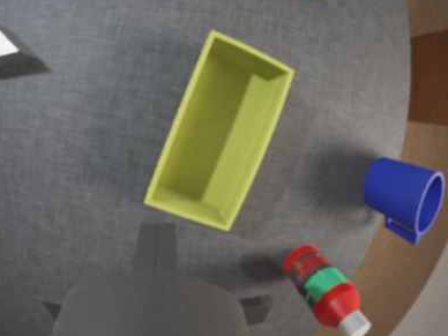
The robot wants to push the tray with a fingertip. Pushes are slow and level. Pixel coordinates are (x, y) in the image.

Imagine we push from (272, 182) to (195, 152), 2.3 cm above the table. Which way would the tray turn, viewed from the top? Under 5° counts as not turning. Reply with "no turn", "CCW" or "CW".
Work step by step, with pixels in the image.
In the image, it goes mostly left.
The center of mass is at (216, 131).
The push's line passes below the center of mass.
Pushing left, below the center of mass, turns it clockwise.
Answer: CW
